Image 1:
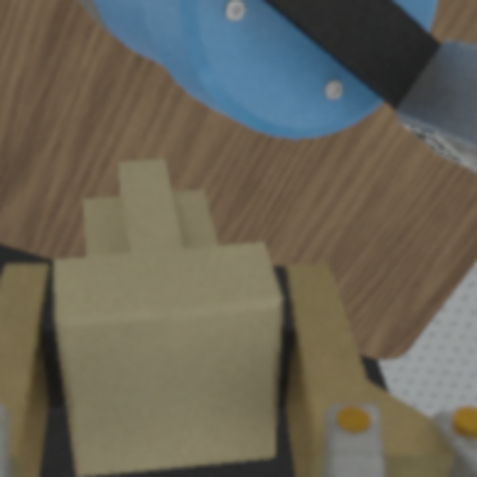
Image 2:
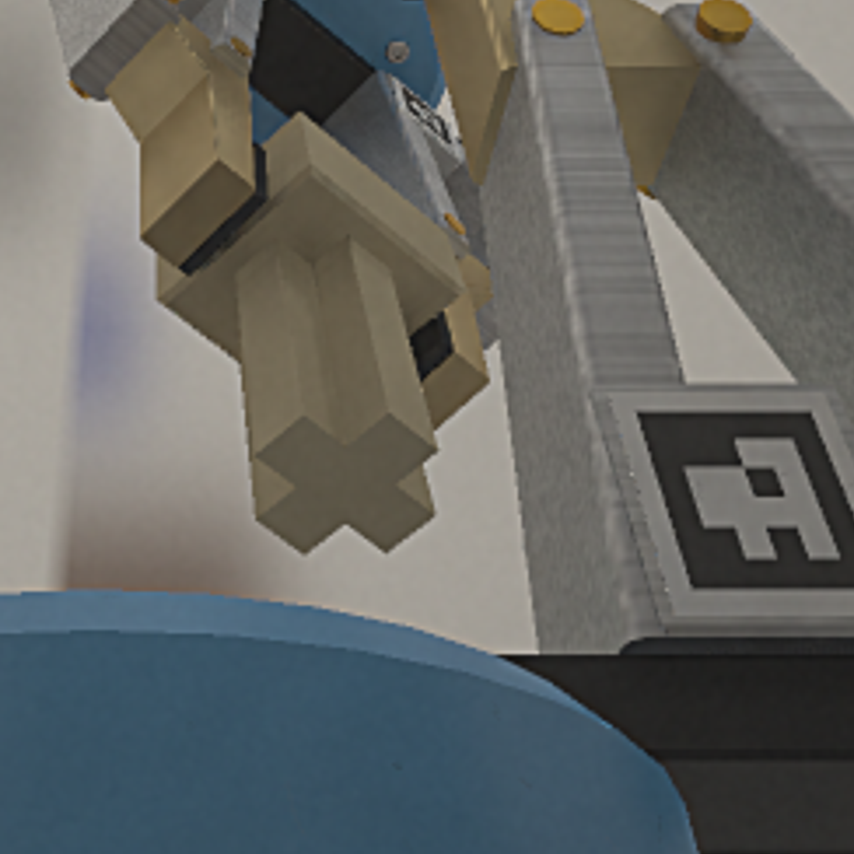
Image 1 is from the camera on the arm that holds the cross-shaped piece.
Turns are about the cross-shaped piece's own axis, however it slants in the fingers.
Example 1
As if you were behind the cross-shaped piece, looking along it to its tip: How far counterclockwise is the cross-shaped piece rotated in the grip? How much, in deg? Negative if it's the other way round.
2
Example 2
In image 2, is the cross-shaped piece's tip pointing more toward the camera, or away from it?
Toward
